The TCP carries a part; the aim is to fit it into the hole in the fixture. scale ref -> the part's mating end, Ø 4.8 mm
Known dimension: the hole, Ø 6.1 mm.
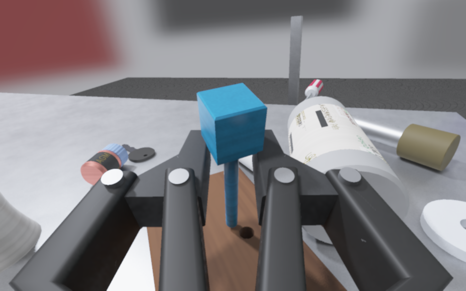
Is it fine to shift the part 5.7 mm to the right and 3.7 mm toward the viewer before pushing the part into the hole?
Not yet. Swing the part's tail end 3 degrees to the left and 14 degrees away from the viewer, pivoting on its tip. Then make that move, and guide it straight in.

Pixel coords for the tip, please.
x=231, y=222

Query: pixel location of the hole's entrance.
x=246, y=232

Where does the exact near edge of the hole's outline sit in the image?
x=247, y=238

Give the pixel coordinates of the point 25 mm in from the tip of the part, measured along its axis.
x=231, y=182

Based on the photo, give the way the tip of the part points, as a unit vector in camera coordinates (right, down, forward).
[0.00, 0.75, 0.67]

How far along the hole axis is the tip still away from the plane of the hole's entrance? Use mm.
2.4 mm

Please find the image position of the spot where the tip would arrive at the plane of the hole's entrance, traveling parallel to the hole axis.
x=232, y=226

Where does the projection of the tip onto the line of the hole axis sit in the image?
x=246, y=228

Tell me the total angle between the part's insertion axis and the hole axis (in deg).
15
